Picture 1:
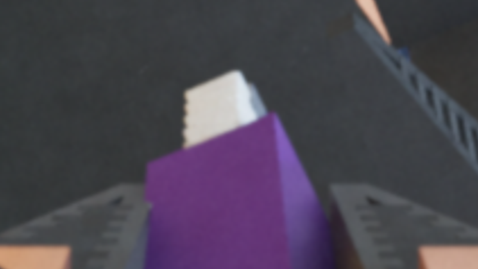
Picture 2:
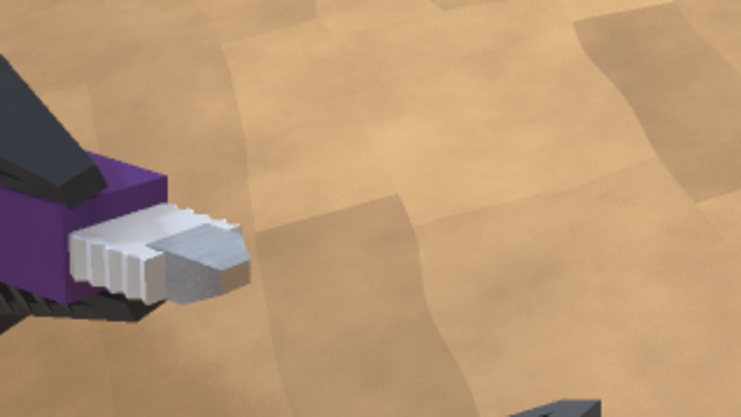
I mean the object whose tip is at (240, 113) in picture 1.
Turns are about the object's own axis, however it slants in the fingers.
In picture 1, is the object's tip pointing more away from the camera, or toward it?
Away
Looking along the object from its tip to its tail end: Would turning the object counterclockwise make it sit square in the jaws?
Yes
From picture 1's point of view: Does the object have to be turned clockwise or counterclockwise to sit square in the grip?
Clockwise
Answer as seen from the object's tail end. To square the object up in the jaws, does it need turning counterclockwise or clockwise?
Clockwise
